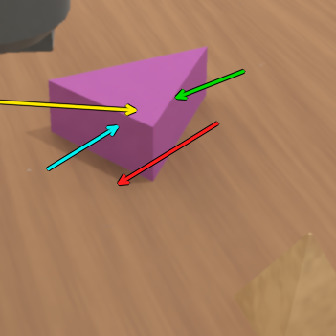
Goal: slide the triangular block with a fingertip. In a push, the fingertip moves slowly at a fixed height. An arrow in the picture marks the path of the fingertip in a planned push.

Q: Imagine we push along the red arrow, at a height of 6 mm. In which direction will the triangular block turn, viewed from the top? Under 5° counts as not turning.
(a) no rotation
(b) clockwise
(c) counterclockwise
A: b
